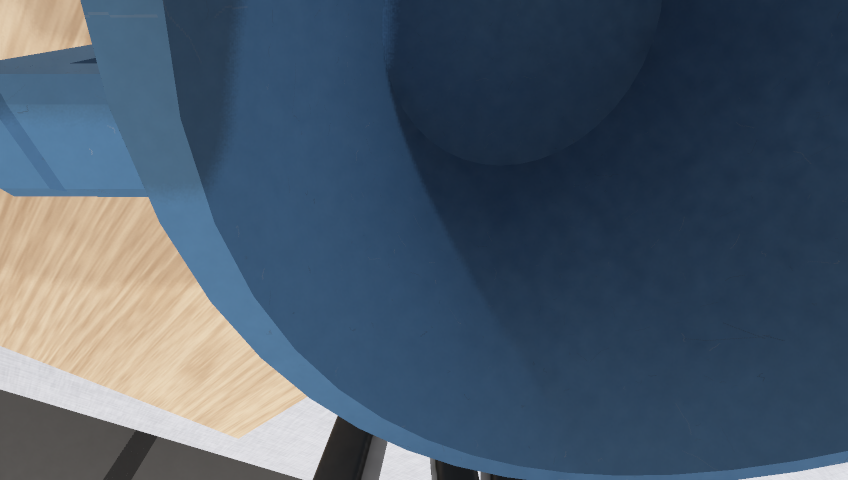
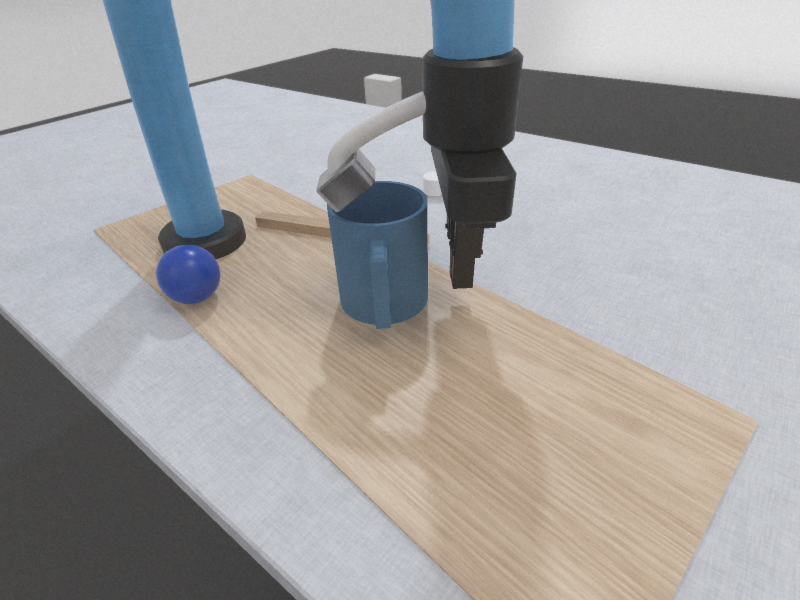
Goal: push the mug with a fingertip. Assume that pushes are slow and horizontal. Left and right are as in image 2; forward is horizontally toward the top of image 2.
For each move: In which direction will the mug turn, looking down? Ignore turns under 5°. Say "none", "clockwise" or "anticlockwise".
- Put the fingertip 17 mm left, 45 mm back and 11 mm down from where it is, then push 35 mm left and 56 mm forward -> anticlockwise
